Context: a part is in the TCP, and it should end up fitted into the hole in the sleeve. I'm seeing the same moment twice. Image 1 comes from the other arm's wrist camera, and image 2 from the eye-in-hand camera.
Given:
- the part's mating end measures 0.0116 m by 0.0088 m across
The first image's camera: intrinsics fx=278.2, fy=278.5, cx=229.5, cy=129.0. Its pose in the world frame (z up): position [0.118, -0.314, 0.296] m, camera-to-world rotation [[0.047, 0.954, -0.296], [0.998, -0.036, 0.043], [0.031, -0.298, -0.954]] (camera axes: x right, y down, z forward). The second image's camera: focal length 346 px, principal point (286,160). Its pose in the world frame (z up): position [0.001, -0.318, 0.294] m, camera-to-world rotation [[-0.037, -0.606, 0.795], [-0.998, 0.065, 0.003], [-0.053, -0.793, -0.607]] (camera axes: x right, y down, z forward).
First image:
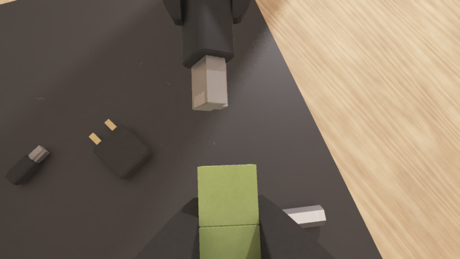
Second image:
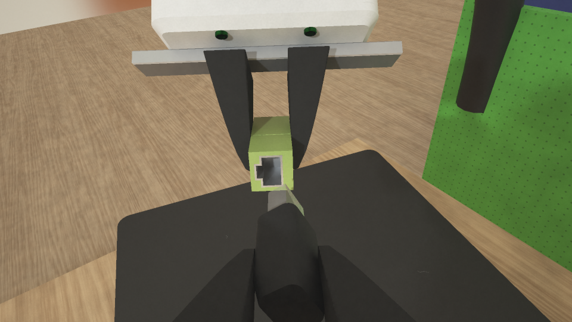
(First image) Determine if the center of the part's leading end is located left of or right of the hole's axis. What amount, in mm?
4.9 mm left
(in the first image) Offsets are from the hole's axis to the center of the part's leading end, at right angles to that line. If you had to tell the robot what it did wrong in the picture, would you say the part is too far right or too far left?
I'd say it's too far left.
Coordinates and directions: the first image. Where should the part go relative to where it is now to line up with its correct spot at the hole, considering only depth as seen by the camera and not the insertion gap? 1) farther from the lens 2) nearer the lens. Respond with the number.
2
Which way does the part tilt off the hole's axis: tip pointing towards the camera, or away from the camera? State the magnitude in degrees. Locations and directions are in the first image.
0 degrees
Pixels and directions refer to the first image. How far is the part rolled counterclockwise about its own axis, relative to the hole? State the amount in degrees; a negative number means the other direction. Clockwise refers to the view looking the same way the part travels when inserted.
29
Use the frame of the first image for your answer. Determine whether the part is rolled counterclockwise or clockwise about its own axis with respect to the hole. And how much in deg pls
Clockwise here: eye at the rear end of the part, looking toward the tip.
29 degrees counterclockwise
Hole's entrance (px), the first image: (226,165)
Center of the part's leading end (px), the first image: (209,107)
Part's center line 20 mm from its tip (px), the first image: (207,47)
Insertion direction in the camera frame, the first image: [0.04, 0.99, -0.12]
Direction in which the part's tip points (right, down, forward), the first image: [0.04, 0.99, -0.12]
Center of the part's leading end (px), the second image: (285,200)
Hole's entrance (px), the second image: (271,171)
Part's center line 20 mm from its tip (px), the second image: (287,239)
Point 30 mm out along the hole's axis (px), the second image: (270,218)
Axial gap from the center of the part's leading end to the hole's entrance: 18.7 mm
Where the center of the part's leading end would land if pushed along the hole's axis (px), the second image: (284,173)
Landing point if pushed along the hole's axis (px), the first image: (210,166)
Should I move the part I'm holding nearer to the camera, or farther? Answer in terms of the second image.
I should move it nearer.
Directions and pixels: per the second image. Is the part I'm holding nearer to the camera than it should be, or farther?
It's farther than it should be.
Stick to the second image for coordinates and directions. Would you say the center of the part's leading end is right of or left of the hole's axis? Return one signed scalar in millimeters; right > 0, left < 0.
5.0
